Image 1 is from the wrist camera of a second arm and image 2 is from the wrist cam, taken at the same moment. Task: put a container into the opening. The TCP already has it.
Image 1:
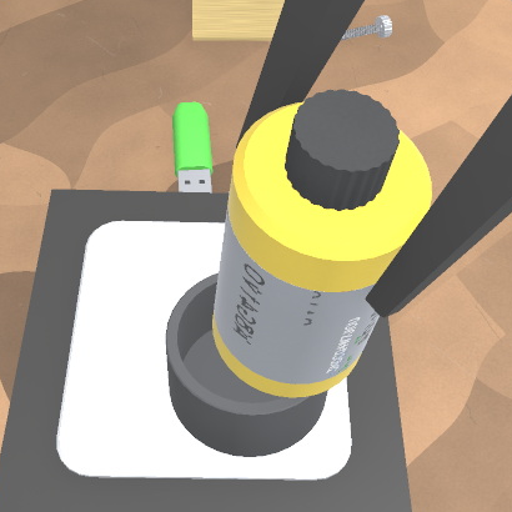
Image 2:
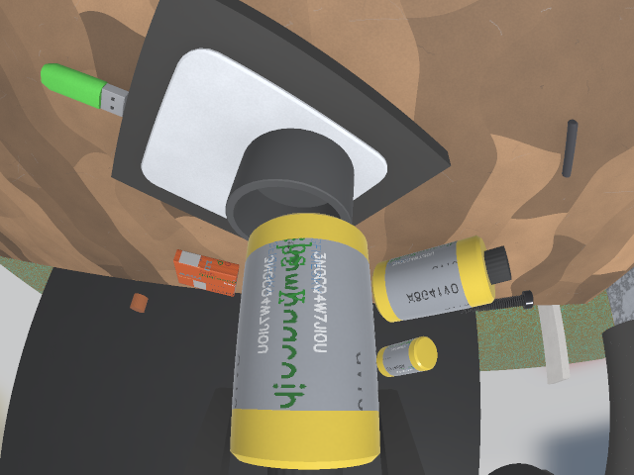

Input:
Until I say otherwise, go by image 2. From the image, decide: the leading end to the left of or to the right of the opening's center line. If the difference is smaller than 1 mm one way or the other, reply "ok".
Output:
right

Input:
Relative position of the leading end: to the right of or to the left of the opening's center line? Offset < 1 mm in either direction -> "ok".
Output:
right

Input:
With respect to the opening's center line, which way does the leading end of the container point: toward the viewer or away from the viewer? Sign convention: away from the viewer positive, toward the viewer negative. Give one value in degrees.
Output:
+1

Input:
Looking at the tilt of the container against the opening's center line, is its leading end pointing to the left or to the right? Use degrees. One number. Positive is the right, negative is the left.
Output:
-6

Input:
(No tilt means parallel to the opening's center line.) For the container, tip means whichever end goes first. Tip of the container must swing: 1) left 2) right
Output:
2

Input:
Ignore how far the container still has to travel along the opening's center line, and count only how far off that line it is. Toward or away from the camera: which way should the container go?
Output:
Away from the camera

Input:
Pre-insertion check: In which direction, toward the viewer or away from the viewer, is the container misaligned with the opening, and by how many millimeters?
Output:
Toward the viewer, 5.7 mm
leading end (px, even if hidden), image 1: [287, 329]
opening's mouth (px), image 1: [251, 335]
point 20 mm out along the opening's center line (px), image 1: [254, 294]
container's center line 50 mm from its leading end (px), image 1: [319, 221]
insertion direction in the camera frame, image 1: [-0.04, 0.62, 0.78]
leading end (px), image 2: [307, 244]
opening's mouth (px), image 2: [287, 224]
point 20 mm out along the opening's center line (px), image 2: [278, 272]
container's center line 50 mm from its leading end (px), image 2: [305, 398]
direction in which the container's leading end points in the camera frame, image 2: [0.00, -0.84, 0.54]
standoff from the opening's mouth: 10.8 mm
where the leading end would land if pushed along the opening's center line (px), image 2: [311, 218]
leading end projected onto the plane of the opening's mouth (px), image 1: [284, 351]

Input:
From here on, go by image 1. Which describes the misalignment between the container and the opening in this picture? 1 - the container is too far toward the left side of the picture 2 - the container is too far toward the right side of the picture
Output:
2

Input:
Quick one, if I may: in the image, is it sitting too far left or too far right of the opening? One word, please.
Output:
right
